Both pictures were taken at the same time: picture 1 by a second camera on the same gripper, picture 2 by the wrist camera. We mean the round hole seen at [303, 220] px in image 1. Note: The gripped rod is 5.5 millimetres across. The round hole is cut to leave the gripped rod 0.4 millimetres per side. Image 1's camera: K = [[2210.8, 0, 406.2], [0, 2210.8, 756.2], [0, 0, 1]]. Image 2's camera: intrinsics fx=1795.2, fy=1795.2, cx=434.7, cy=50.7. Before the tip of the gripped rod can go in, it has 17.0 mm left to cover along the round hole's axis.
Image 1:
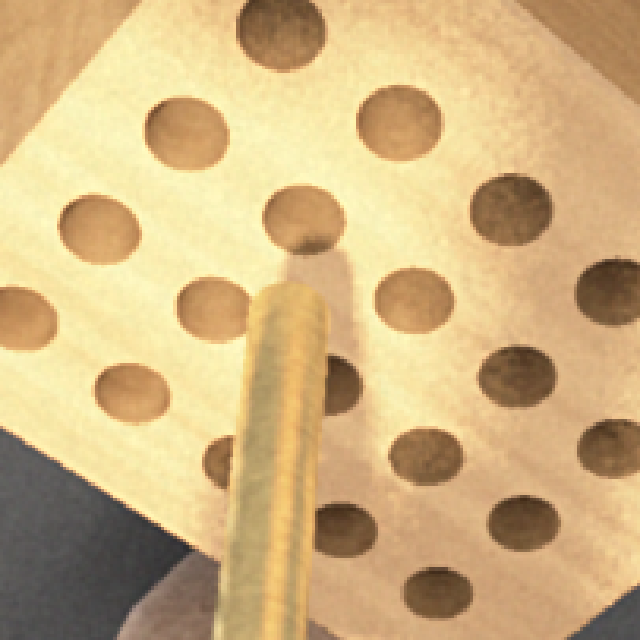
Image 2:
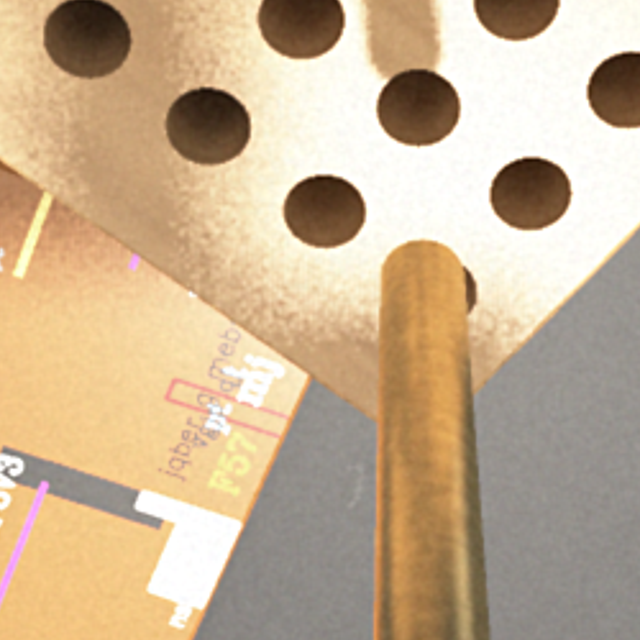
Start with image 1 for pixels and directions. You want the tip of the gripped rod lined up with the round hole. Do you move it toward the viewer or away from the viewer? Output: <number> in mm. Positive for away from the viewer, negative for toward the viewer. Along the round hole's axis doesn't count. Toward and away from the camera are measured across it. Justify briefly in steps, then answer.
Image 1: leading end at (289,309), round hole at (303,220)
Image 2: leading end at (422,271), round hole at (418,108)
Let g be the gap along the axis, d the offset away from image 1's camera, and s the offset to the right in image 1
s ≈ -0.4 mm
In image 1 it looks 6.0 mm out along the axis: 0.56 g + 0.83 d = 6.0
In image 2 it looks 10.7 mm out along the axis: 0.4 g - 0.91 d - 0.11 s = 10.7
Solving: g = 17.0 mm, d = -4.2 mm
Answer: 4.2
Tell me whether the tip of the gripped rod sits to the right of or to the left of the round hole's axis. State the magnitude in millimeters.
0.4 mm left
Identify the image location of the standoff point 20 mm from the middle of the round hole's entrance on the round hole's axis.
(289,386)
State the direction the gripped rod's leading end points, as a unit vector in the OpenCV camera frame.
[0.02, -0.74, 0.68]
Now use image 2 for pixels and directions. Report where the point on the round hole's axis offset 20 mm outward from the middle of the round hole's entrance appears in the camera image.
(422,236)
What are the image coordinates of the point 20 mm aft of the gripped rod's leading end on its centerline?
(426,447)
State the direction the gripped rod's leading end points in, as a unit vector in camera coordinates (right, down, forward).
[-0.02, -0.37, 0.93]
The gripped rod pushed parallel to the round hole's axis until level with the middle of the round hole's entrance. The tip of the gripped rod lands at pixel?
(419,160)
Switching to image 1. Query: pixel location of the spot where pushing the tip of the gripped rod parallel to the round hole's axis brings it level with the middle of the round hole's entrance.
(302,171)
